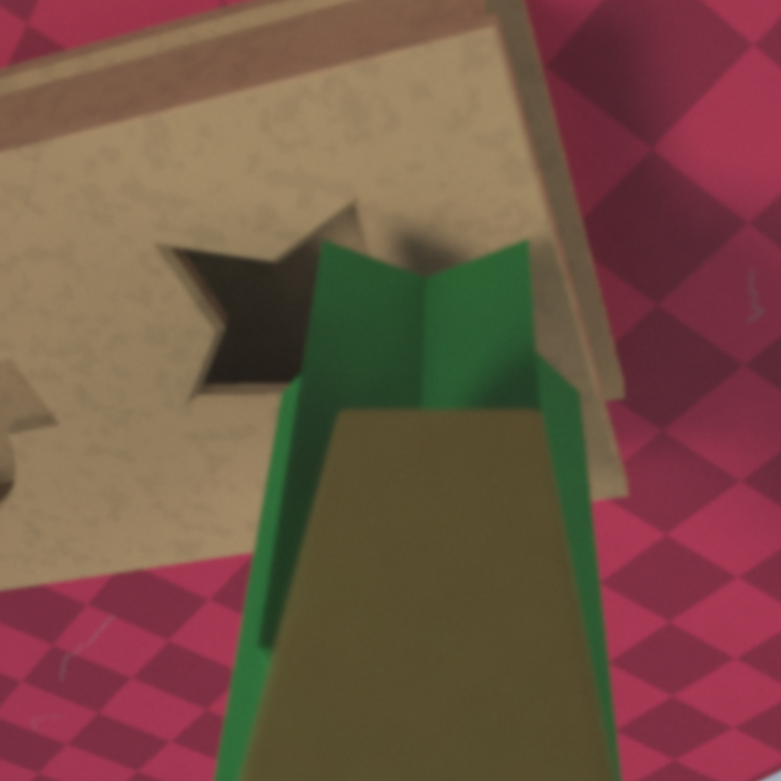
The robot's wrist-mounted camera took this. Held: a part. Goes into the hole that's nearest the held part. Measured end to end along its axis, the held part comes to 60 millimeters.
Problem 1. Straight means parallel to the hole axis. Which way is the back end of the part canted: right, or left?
It's canted right.

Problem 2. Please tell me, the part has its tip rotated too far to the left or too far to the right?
Too far to the left.

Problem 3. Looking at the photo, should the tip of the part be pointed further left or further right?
It should be pointed further right.

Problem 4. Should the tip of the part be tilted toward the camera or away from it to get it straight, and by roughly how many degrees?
Toward the camera, 4°

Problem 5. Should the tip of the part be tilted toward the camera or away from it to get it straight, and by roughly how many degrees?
Toward the camera, 4°

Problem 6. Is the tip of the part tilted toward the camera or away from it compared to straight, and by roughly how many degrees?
Away from the camera, 4°

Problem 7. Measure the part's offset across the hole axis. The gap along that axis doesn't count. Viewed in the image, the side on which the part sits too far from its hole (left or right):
Right

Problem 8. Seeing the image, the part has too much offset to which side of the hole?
The right

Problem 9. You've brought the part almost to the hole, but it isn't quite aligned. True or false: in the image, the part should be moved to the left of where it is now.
True

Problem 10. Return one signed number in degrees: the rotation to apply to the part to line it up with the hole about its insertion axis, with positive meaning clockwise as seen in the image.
-16

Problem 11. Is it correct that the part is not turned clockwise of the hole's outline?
No

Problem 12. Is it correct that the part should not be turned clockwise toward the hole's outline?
Yes

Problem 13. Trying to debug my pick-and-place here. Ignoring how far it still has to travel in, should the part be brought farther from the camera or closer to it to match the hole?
Farther

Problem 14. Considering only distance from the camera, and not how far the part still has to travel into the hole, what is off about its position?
It is too close to the camera
